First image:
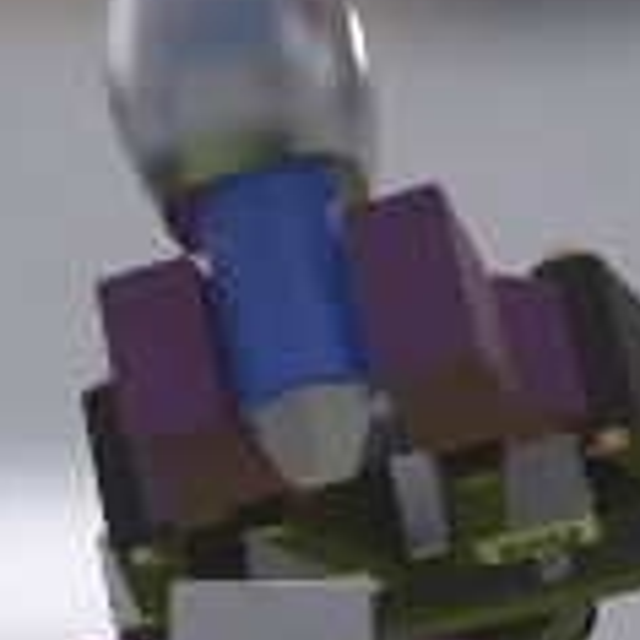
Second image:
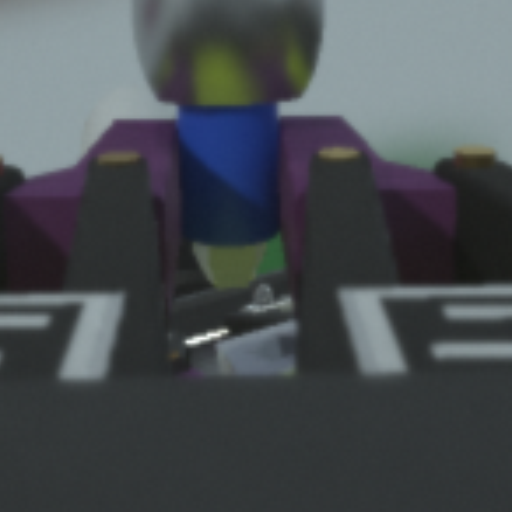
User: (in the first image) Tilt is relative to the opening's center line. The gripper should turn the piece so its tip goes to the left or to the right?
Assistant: So the tip goes to the left.

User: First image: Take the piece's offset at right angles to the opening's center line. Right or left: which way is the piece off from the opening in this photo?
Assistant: It's off to the right.

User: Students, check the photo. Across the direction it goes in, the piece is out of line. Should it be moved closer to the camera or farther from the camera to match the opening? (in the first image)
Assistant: Farther

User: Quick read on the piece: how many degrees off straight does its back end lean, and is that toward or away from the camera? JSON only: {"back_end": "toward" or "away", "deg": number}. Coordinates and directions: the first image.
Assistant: {"back_end": "away", "deg": 6.7}
